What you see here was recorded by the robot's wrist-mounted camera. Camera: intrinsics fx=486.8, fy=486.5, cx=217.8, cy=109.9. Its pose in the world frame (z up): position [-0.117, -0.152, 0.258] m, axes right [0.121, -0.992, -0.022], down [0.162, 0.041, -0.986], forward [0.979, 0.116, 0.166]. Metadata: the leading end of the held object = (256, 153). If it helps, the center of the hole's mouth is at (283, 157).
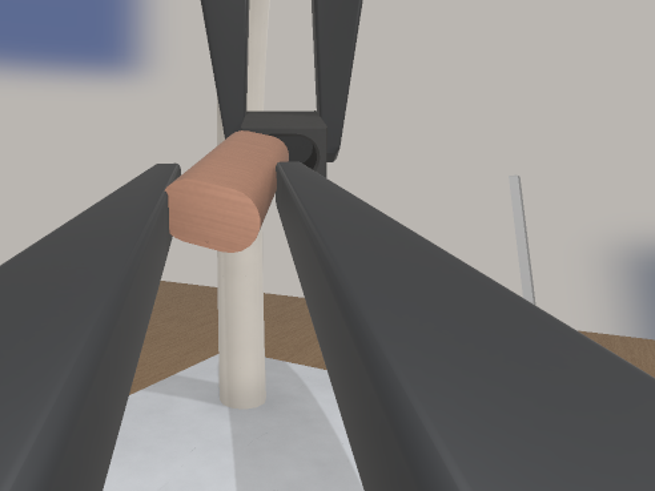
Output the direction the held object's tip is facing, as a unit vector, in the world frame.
[0.95, -0.12, 0.27]
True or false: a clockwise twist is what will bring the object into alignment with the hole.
False
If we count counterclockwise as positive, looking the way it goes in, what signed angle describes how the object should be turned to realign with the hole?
11°
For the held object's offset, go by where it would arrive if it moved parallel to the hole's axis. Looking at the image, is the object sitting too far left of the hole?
Yes
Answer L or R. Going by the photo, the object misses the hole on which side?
L
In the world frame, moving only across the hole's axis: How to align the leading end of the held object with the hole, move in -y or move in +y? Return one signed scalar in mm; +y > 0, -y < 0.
-9
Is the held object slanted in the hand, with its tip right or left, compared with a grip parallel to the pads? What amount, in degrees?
13 deg right
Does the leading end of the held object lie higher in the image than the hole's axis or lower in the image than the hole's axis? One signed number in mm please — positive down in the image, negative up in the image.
-2
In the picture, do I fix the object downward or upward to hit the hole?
Fix it downward in the picture.
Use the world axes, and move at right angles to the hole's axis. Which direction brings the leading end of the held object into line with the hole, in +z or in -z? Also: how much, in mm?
2 mm -z
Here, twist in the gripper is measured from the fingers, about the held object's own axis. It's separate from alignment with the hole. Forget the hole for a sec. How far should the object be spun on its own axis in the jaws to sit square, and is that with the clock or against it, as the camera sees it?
11 degrees against the clock
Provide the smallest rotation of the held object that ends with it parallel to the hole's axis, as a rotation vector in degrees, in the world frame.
[-2, -1, 7]
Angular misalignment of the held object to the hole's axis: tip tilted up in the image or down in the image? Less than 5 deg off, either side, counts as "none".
none
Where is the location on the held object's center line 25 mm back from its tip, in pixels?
(241, 173)
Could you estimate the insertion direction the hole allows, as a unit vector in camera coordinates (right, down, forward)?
[0.11, -0.13, 0.99]
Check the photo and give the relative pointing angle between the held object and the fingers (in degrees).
13
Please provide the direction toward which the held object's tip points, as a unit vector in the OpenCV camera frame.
[0.23, -0.12, 0.97]
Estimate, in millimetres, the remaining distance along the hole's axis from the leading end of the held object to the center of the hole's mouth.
Can't tell exactly from nearly end-on: about 0 to 12 mm. A side view would help.
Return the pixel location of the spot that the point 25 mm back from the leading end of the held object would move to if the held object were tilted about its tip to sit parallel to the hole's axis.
(252, 174)
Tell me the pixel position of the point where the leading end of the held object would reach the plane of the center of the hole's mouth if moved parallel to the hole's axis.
(256, 151)
